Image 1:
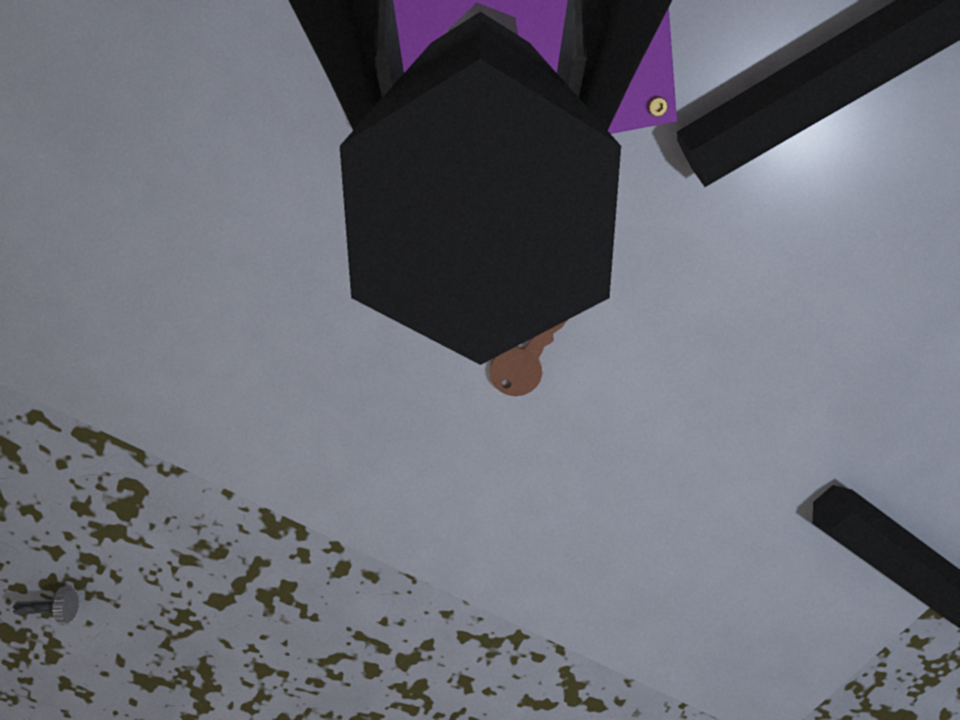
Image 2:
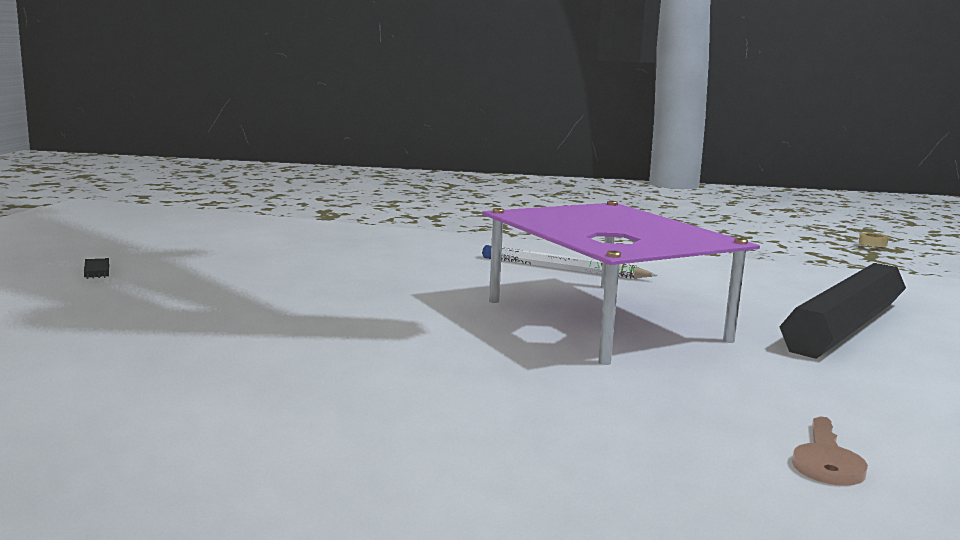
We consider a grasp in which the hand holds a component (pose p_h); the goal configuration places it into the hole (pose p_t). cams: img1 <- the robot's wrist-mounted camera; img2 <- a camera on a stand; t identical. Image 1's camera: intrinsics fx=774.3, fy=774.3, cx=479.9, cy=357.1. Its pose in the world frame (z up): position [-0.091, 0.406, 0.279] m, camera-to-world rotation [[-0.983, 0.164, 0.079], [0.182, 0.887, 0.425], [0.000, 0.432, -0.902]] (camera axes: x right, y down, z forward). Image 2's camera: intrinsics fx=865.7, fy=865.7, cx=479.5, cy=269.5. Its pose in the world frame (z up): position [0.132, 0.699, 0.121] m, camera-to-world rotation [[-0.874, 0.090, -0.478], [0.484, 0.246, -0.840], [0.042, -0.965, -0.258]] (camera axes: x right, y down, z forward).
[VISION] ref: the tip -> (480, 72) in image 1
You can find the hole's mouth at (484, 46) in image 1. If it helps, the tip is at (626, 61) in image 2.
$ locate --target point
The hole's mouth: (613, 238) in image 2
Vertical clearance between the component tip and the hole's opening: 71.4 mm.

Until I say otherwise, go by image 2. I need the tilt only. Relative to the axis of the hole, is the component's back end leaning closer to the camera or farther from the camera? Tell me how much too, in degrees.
0 degrees
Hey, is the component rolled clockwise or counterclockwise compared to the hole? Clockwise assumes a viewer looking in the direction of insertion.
clockwise
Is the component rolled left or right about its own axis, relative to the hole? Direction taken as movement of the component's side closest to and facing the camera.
left
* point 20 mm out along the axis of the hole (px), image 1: (484, 51)
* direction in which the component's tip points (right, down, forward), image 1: [0.00, -0.43, 0.90]
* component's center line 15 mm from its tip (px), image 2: (629, 21)
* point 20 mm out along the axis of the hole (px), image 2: (617, 190)
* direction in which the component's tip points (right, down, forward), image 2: [-0.04, 0.97, 0.26]
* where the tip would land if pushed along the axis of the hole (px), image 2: (611, 238)
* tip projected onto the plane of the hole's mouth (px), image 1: (480, 47)
